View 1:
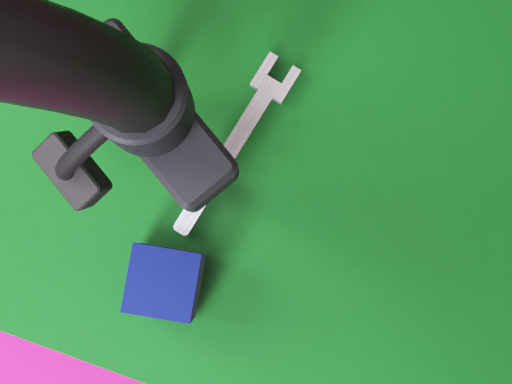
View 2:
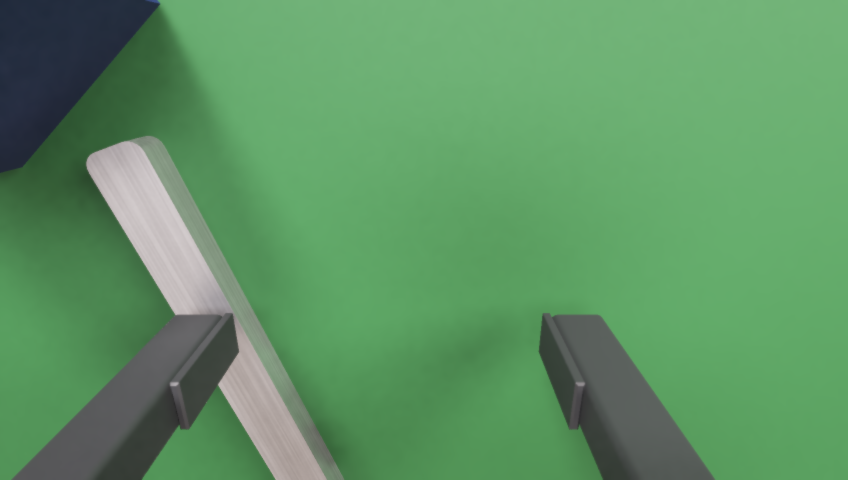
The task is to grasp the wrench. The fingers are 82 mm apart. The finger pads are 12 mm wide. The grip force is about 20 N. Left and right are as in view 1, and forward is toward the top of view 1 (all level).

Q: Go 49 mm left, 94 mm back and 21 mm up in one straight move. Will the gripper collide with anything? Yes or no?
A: Yes
